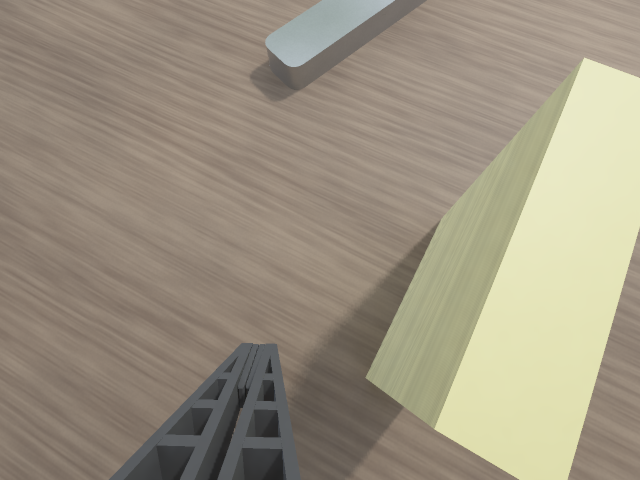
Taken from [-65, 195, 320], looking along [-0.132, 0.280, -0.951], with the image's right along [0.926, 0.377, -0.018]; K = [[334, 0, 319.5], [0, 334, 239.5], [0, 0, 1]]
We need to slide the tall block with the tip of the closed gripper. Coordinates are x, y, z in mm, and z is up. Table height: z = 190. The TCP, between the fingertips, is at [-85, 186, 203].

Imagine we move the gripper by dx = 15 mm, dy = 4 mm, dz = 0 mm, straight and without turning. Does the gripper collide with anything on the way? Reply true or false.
false

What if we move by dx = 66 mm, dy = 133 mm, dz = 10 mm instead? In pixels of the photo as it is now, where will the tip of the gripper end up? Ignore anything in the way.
[554, 85]

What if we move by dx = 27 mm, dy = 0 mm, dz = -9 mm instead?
[335, 383]

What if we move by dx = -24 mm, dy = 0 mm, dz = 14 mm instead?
[178, 321]

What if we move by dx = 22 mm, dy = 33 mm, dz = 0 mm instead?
[355, 284]
